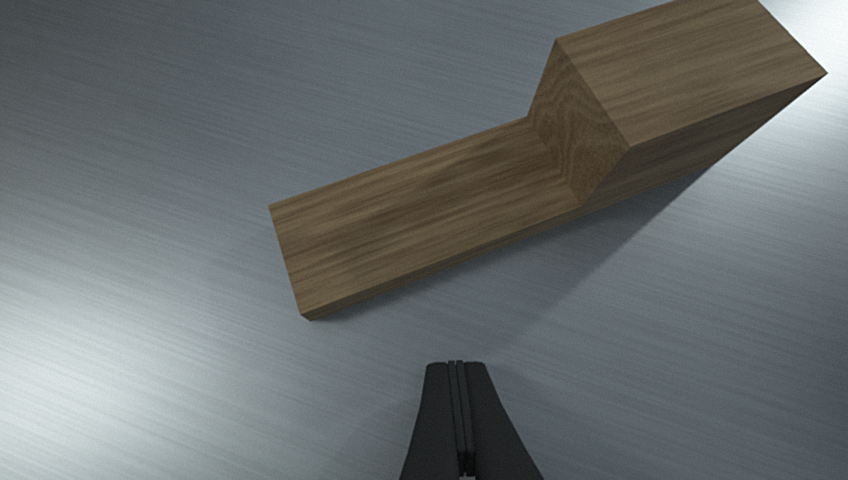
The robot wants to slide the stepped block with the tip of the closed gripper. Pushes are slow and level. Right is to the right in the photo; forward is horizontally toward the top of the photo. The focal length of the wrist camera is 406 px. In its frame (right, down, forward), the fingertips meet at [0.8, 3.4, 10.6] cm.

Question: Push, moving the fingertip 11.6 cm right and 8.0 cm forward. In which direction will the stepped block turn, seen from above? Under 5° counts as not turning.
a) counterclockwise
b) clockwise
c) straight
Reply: c
